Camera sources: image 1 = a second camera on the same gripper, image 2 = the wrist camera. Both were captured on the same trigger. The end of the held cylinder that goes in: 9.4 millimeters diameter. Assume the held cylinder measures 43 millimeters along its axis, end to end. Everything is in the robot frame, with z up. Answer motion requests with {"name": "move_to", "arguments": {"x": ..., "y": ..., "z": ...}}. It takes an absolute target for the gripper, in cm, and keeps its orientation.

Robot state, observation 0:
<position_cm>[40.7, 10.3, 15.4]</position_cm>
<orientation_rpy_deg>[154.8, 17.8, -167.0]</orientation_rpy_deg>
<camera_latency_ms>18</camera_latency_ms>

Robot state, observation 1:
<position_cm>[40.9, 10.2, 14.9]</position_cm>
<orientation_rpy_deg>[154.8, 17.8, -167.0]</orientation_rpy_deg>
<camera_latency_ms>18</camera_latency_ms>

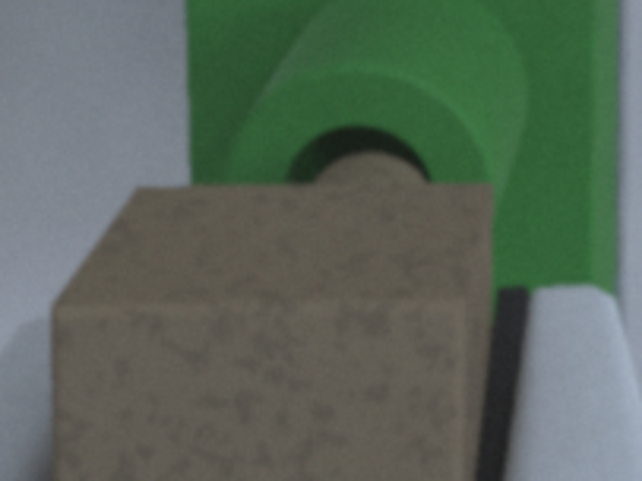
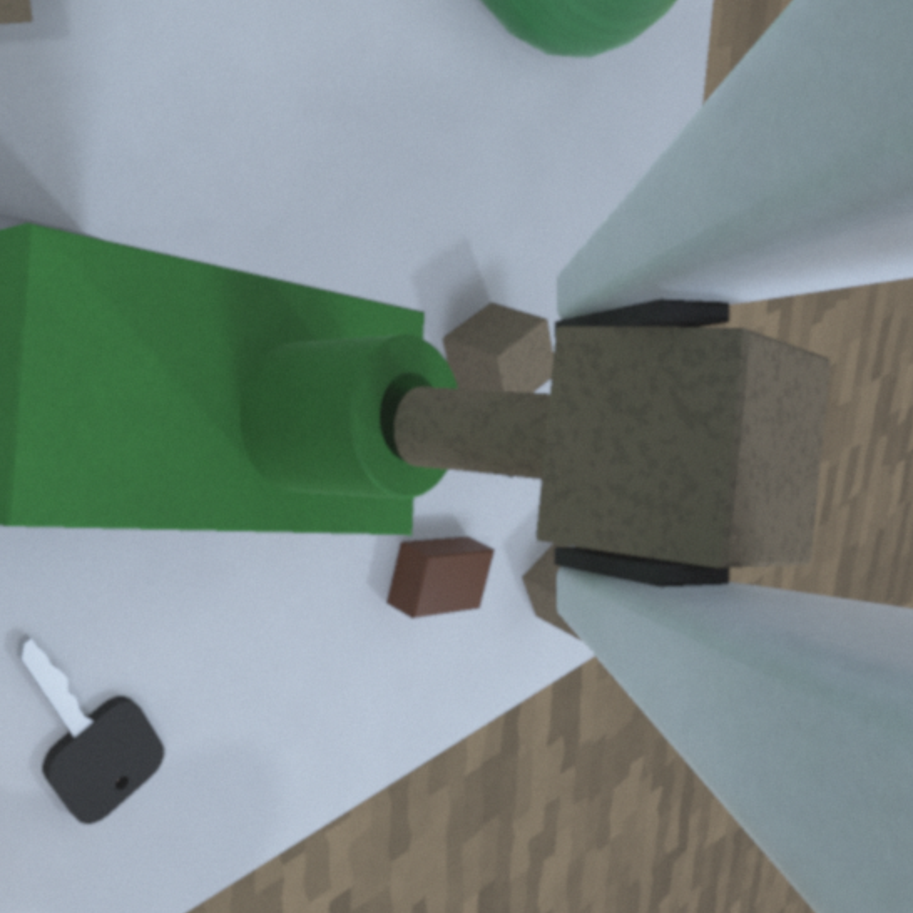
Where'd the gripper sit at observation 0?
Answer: [40.7, 10.3, 15.4]
